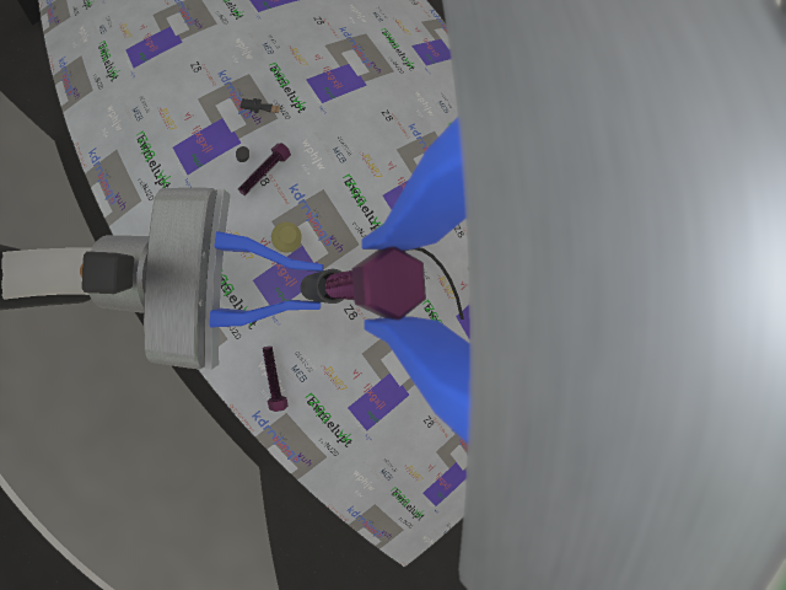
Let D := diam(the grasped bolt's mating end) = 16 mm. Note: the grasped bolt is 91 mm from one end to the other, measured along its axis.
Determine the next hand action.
It's lined up and straight, so guide it straight in.
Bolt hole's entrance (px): (333, 286)
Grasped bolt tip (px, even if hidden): (337, 286)
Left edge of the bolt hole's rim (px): (320, 286)
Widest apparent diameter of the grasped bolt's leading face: 23 px
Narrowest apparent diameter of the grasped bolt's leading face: 22 px
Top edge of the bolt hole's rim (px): (333, 272)
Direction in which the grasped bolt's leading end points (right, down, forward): [-0.40, -0.01, 0.92]
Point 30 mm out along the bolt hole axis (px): (345, 285)
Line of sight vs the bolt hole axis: 13°

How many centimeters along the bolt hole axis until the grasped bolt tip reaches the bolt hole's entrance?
Unclear when looking along the axis: about 0.00 to 2.20 cm. A look from the side would help.
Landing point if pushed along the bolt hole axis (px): (333, 286)
